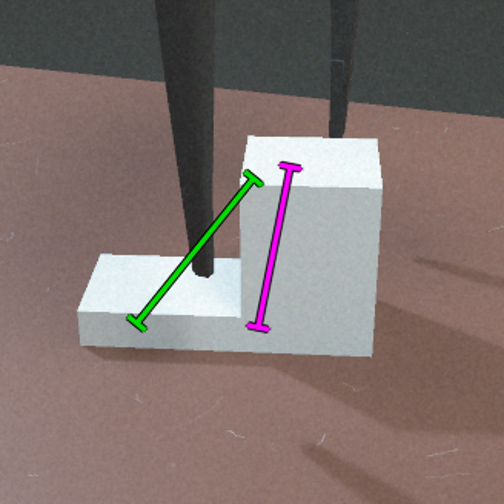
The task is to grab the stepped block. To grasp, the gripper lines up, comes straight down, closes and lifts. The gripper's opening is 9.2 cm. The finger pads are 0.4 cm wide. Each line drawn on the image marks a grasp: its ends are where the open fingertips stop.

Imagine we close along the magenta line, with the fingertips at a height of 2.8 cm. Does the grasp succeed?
Yes
